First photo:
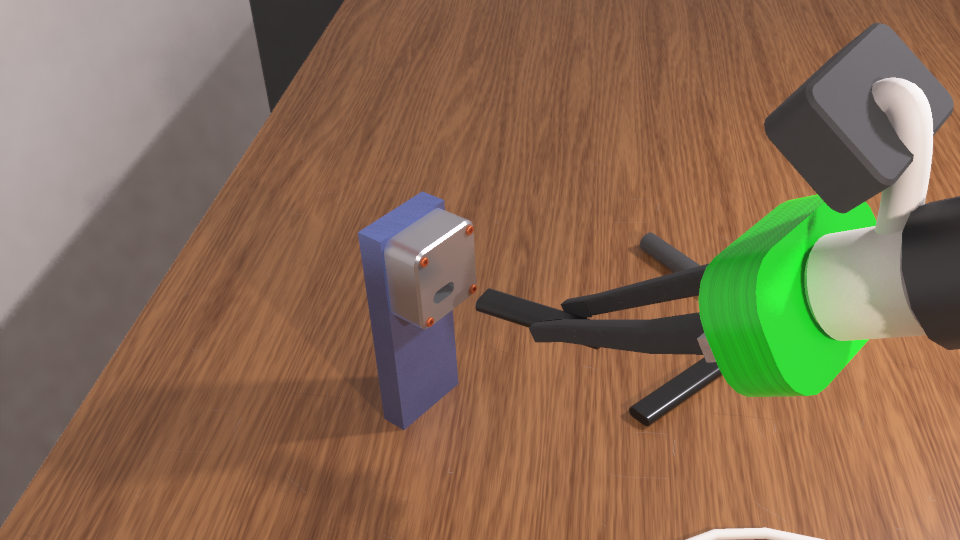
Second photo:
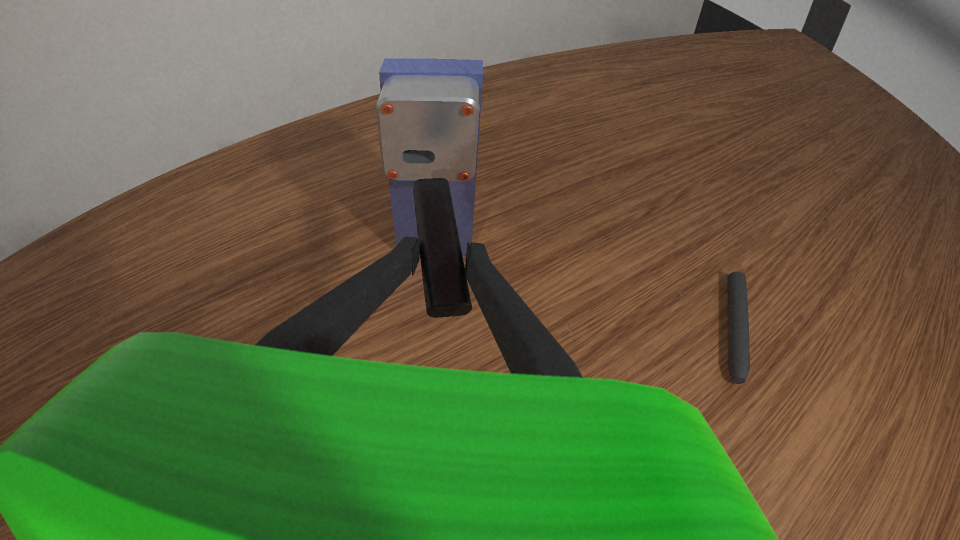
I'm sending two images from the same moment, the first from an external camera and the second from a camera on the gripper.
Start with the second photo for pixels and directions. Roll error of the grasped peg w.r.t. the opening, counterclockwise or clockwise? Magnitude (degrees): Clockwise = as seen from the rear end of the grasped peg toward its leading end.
2 deg clockwise
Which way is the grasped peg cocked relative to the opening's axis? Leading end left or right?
left
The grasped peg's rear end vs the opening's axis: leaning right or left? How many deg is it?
9 deg right
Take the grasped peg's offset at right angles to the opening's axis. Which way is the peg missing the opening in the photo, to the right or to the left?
It's missing it to the right.
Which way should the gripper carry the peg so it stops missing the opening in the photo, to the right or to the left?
It should carry it to the left.
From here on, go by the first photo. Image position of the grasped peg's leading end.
x=482, y=299
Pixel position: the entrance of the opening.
x=443, y=292
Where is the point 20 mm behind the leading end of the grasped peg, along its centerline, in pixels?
x=516, y=310
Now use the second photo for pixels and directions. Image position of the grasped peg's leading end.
x=430, y=184
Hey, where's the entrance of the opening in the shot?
x=418, y=156
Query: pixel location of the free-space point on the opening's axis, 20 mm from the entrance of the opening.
x=414, y=183
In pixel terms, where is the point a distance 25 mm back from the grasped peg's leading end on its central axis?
x=436, y=223
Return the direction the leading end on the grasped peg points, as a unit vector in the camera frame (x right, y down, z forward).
[-0.17, -0.78, 0.61]
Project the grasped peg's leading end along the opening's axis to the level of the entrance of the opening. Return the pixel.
x=433, y=157
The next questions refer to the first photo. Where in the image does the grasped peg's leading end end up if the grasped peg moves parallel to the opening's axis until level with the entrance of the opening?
x=453, y=285
